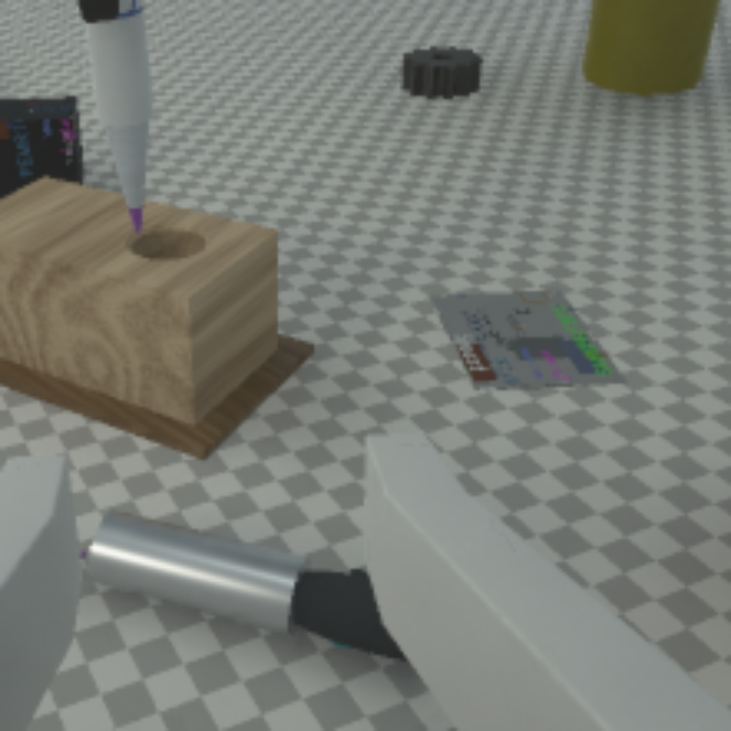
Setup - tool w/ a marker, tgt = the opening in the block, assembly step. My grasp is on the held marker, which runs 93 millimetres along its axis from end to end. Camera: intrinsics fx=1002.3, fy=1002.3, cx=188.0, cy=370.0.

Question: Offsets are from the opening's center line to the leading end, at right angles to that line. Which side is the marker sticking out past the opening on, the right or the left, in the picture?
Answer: left
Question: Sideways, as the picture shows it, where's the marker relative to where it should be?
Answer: Too far left
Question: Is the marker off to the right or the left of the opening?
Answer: It's off to the left.
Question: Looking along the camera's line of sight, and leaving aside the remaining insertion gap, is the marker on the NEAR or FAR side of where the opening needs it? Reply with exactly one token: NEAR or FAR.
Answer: NEAR
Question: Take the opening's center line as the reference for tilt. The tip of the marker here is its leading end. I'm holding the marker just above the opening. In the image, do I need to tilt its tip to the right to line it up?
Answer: No
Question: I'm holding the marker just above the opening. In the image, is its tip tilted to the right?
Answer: Yes
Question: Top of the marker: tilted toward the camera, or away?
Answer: Toward
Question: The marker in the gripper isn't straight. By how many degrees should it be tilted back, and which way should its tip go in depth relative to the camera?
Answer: 4°, tip toward the camera
